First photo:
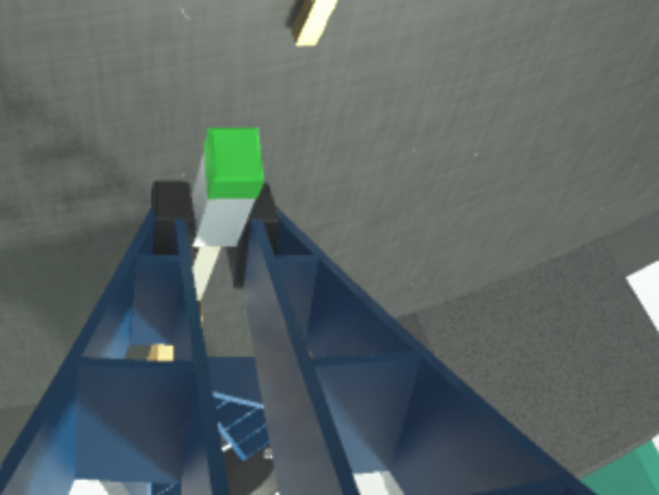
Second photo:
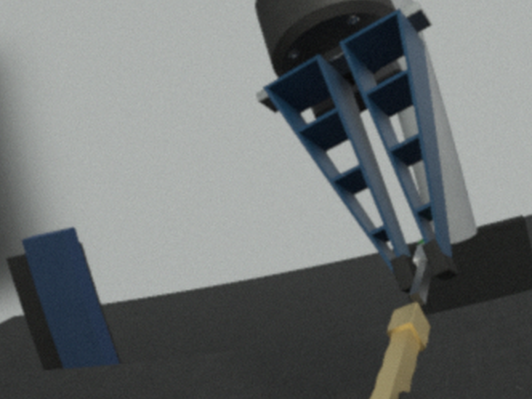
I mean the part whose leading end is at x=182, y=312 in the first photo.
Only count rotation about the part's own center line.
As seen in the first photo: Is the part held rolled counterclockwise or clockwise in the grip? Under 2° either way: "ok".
Clockwise
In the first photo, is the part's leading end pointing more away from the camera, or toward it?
Toward
